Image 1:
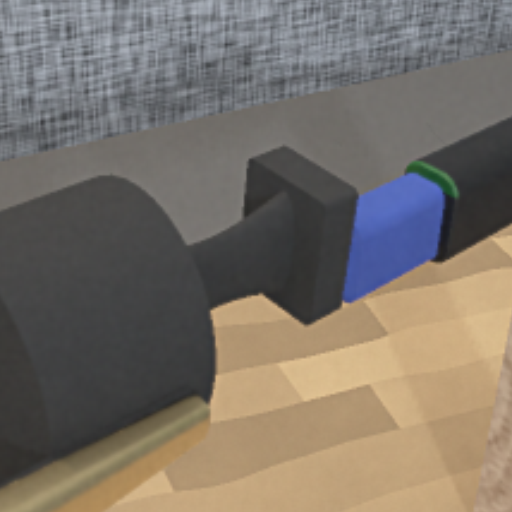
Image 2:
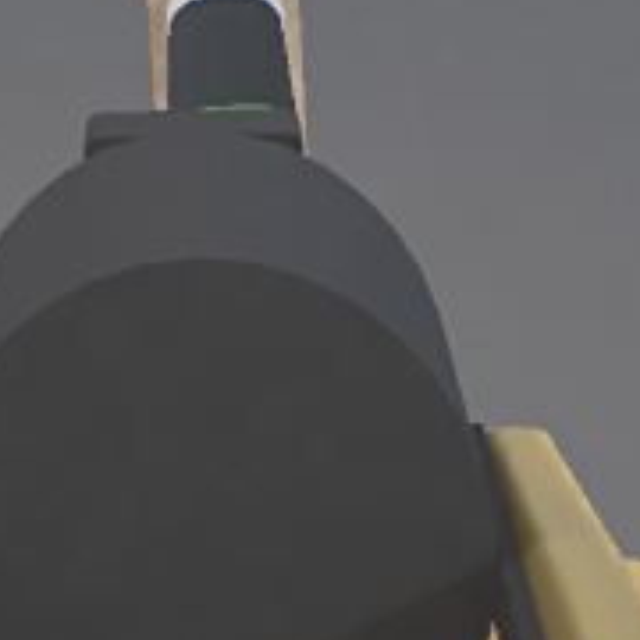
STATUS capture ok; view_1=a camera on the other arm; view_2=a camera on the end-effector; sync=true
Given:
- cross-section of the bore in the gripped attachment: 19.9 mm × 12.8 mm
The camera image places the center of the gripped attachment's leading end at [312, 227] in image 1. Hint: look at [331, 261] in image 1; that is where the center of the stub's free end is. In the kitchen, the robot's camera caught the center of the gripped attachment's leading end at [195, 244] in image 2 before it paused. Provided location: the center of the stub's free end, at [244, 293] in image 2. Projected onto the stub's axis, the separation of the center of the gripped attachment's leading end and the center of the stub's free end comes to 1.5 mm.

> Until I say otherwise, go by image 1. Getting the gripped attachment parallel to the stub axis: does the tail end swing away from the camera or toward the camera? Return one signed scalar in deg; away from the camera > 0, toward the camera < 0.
+1
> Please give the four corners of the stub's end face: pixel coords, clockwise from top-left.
[321, 221], [348, 237], [342, 300], [315, 283]
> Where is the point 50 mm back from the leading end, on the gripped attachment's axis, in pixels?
[102, 324]
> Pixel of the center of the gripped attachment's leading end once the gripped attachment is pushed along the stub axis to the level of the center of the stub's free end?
[317, 225]
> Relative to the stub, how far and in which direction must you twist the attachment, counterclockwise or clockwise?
Twist it 3° counterclockwise.
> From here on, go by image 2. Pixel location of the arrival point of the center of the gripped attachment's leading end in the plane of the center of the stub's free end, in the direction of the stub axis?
[195, 239]
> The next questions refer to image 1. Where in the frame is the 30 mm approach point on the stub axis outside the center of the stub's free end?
[216, 320]
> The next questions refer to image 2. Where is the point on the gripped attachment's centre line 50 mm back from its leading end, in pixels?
[199, 445]
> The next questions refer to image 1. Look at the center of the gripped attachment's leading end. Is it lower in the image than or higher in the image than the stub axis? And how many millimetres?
higher, 7.6 mm
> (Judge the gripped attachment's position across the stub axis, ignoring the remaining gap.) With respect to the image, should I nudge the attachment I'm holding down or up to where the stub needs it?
down
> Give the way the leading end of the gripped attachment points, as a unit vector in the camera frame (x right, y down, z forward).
[0.70, -0.31, 0.65]
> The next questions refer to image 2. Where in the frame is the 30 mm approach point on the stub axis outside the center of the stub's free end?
[253, 412]
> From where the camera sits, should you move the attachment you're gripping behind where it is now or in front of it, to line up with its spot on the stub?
Behind
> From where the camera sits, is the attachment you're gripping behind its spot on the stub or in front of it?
In front
